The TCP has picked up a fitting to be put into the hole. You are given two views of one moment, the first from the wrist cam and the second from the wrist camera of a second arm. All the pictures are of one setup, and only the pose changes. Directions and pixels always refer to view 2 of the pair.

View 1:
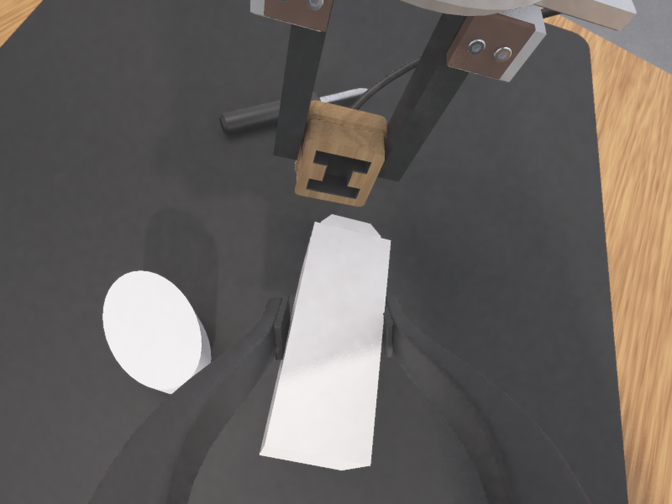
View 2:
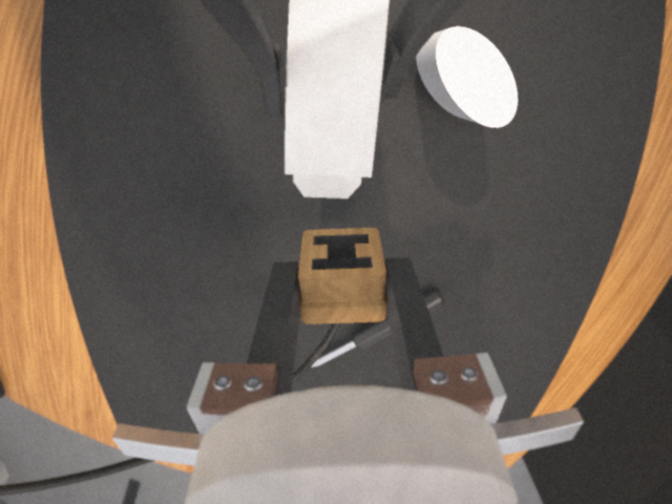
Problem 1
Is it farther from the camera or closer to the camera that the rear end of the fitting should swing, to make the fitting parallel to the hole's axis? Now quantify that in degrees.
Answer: Closer, 3°

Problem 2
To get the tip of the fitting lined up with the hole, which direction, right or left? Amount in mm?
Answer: Right, 4.8 mm

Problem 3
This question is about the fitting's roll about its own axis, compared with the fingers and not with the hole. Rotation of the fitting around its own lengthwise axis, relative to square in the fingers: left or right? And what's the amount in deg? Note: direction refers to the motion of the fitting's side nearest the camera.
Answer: Left, 12°

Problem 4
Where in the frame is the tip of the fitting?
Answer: (325, 188)

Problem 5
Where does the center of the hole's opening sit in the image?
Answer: (341, 250)

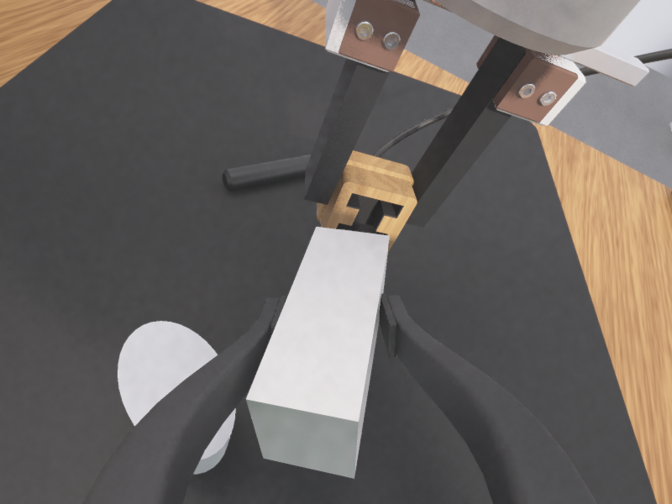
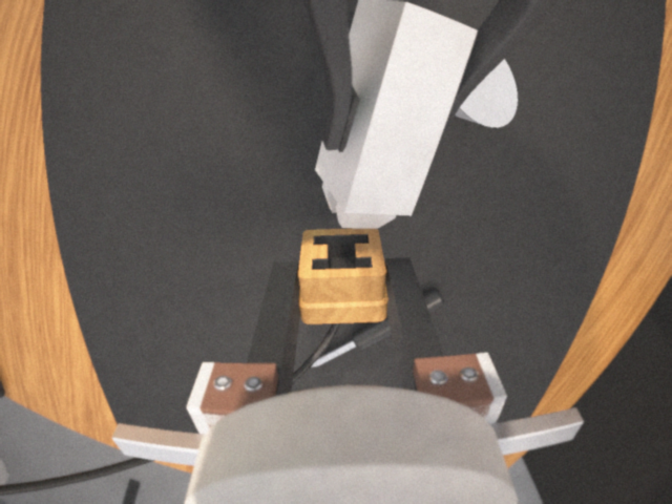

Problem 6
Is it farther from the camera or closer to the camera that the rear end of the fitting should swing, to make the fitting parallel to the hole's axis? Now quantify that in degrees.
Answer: Closer, 2°

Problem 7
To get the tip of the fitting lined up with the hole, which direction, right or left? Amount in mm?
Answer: Left, 4.8 mm

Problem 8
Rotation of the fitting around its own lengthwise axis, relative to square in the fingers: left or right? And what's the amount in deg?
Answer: 0°

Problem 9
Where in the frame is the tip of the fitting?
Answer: (353, 217)

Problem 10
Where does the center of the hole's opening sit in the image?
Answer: (341, 250)

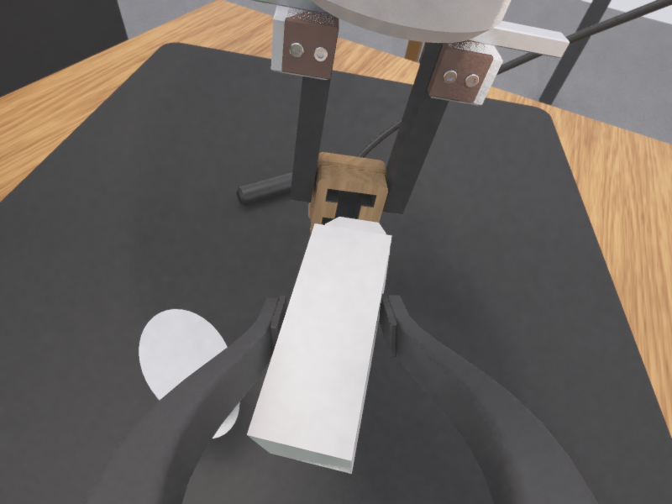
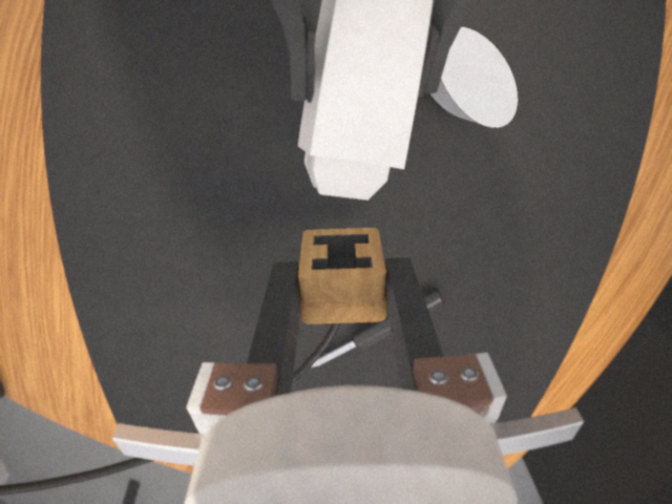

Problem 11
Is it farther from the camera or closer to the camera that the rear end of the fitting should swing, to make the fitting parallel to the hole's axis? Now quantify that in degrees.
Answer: Closer, 17°

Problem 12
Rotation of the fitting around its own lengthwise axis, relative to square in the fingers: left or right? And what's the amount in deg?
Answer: Right, 2°

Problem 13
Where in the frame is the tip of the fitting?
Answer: (339, 192)

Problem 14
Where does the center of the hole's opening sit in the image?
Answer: (341, 250)

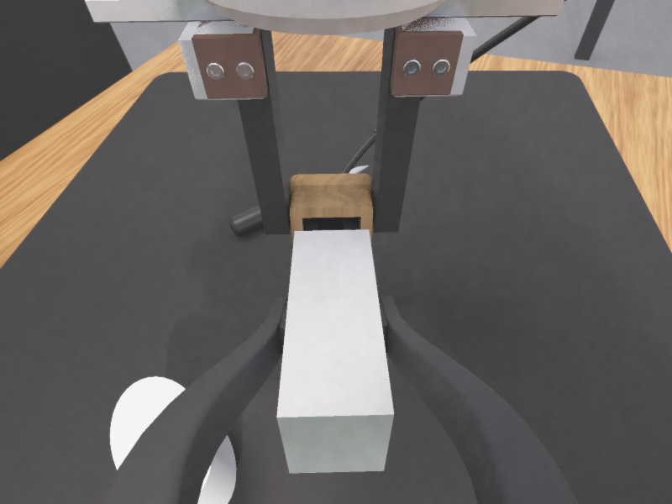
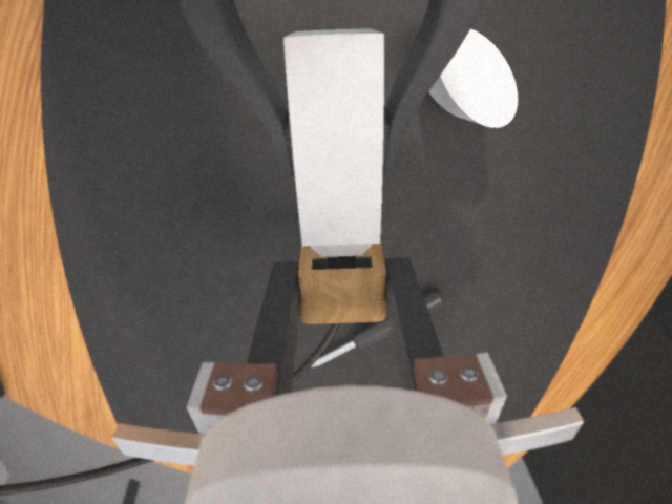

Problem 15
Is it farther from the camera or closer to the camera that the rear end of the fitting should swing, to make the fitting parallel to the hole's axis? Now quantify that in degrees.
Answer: 0°

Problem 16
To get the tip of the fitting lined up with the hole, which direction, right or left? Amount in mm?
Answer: 0.0 mm

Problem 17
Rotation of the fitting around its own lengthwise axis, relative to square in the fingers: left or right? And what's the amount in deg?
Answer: 0°

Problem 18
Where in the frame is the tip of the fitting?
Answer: (341, 245)

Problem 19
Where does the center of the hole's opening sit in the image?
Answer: (341, 250)

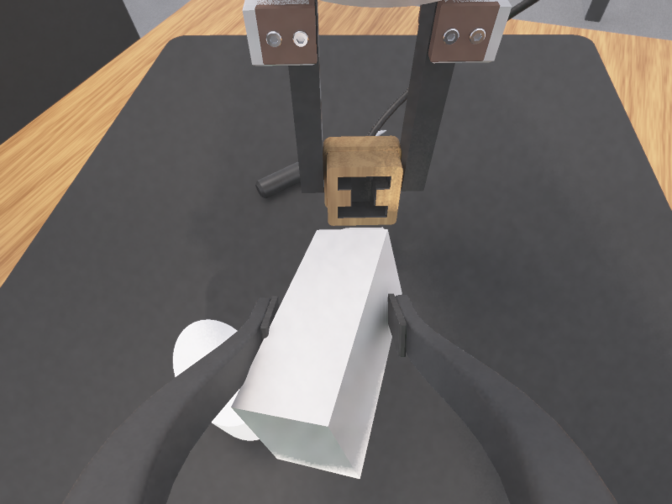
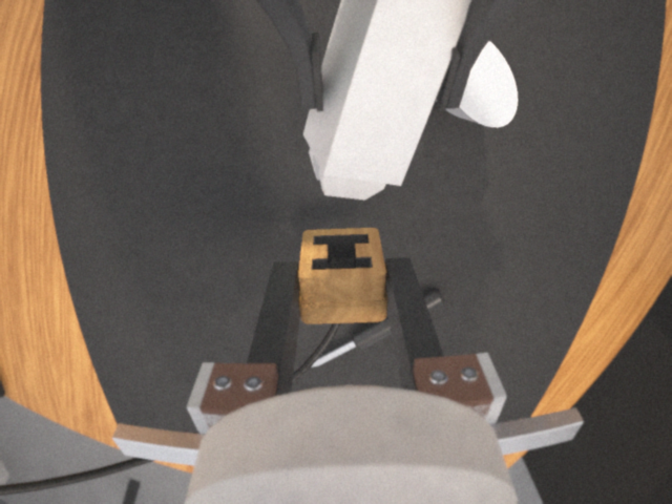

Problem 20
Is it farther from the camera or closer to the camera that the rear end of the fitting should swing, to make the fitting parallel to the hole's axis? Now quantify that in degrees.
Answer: 0°

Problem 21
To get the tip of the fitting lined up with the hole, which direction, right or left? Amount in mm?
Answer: Left, 0.1 mm

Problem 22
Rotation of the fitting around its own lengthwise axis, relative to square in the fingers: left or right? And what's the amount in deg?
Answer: Right, 15°

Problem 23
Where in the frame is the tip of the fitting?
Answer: (339, 187)

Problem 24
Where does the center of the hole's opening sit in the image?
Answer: (341, 250)
